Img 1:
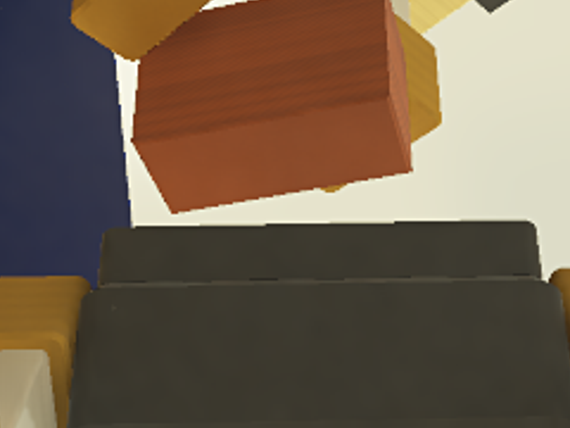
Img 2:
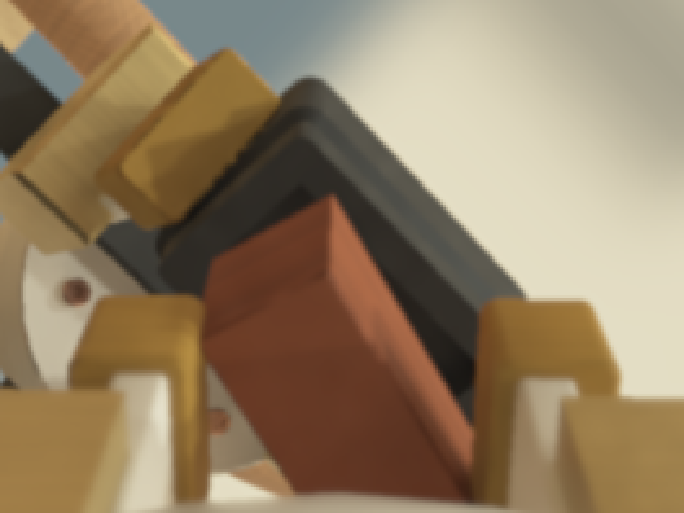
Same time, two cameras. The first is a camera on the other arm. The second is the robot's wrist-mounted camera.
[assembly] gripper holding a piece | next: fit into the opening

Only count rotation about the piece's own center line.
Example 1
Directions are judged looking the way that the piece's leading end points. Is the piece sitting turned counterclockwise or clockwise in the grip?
Counterclockwise
